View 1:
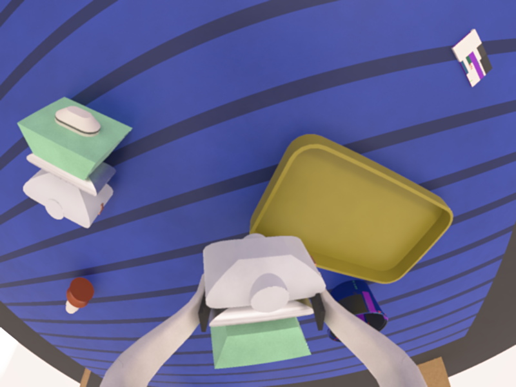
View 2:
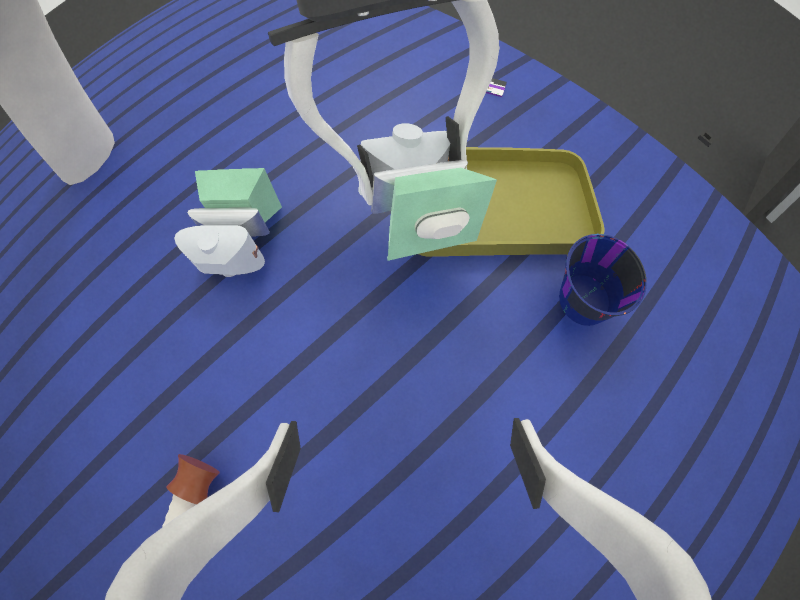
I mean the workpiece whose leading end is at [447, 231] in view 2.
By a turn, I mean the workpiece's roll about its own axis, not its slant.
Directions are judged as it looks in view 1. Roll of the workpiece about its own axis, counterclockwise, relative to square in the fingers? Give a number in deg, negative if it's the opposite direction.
+11.1
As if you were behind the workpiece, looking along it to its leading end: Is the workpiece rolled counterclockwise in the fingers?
Yes
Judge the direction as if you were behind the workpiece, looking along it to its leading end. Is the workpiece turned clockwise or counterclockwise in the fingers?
Counterclockwise
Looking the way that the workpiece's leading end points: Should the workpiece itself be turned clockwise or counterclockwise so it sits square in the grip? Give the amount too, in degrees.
Clockwise, 11.1 degrees
